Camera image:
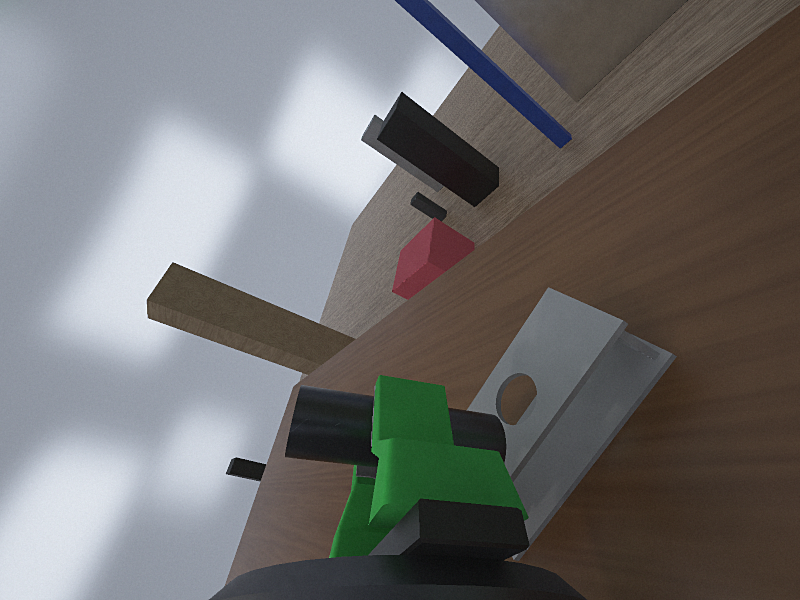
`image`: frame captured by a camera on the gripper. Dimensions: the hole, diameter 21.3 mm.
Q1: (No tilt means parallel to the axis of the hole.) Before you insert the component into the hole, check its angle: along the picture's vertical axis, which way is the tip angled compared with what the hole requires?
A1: Up

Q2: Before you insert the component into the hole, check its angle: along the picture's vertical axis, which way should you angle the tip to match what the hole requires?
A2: Down

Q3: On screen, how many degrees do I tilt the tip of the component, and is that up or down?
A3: 11.3°, down

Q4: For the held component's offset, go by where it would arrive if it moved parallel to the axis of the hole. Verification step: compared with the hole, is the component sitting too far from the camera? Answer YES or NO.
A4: NO

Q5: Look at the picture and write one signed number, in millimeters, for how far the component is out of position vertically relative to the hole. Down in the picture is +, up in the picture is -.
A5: +19.4 mm

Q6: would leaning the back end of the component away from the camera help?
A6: no
